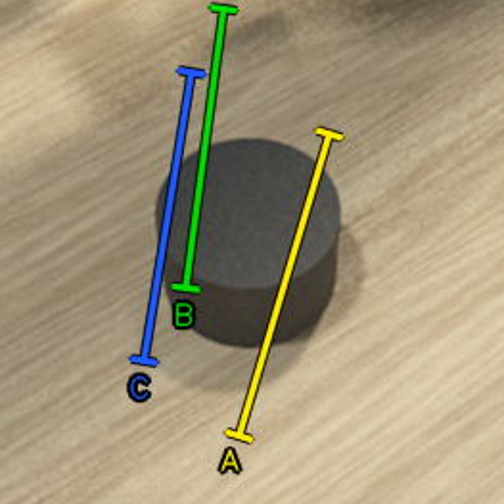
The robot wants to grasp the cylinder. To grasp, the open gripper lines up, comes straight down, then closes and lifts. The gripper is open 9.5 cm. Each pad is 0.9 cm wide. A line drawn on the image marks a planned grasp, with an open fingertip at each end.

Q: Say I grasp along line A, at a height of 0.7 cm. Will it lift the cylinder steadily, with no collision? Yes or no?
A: Yes
